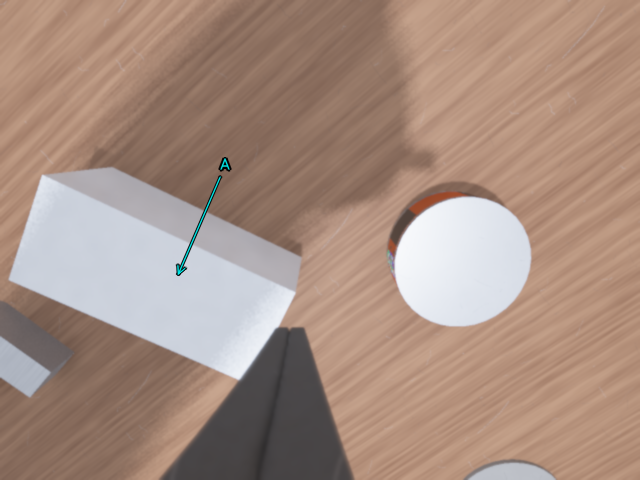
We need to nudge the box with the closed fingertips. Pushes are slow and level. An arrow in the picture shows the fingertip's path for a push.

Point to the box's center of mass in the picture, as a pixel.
[175, 267]
